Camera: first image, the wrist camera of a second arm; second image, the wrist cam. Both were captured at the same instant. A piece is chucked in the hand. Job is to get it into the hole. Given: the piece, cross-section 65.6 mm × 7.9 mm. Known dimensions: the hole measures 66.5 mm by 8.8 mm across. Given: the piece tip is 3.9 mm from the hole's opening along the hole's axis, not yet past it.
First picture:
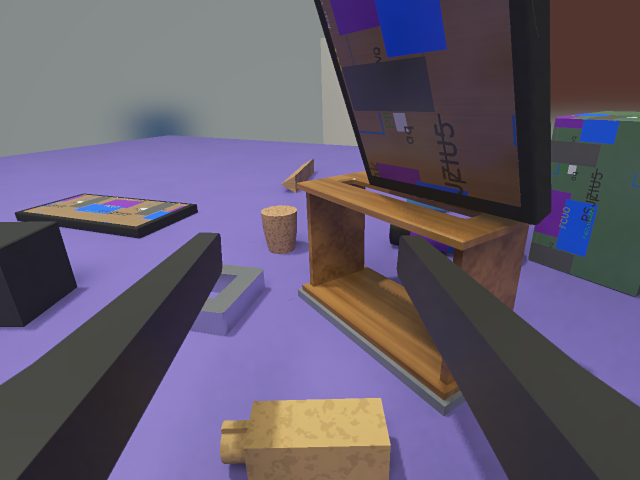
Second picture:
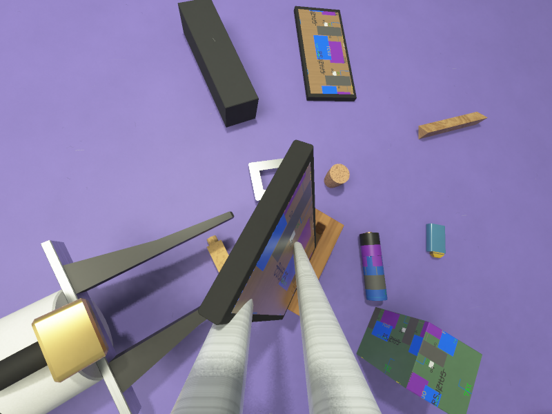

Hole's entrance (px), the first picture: (398, 194)
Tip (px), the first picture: (442, 195)
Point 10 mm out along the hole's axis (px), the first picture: (399, 167)
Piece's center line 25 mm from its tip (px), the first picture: (429, 123)
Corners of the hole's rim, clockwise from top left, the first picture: (337, 180), (353, 177), (483, 212), (465, 218)
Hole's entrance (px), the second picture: (306, 256)
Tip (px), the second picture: (295, 278)
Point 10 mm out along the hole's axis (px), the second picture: (309, 256)
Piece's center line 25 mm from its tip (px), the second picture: (293, 274)
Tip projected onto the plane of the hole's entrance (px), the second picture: (294, 278)
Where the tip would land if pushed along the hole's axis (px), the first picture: (441, 206)
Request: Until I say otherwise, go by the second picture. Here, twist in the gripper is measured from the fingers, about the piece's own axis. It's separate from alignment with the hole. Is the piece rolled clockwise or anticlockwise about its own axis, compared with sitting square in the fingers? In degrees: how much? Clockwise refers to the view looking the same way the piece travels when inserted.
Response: 27 degrees clockwise
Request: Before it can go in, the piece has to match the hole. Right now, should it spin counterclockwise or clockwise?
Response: clockwise
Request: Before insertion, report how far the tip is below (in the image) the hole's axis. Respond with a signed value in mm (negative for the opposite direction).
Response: 18.3
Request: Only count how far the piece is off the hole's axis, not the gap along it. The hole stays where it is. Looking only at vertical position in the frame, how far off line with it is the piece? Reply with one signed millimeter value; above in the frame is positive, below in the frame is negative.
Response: -18.3 mm
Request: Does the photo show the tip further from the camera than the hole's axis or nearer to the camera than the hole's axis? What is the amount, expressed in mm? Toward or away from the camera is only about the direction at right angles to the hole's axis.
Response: 10.0 mm nearer
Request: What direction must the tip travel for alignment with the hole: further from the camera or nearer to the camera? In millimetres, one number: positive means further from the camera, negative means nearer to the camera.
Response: 10.0
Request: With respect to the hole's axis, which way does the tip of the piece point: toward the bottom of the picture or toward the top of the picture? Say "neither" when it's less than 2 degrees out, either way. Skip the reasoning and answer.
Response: Down
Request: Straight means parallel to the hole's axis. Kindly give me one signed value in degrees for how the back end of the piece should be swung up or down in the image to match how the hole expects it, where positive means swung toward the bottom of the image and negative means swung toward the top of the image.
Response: +10°
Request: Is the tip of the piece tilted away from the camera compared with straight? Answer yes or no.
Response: yes
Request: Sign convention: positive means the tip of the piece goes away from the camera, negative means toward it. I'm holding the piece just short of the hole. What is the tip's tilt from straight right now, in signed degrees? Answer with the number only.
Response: 19
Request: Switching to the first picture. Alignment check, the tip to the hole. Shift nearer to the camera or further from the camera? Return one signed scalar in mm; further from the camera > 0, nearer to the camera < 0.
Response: 14.2
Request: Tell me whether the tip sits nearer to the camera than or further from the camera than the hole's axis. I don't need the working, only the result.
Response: Nearer
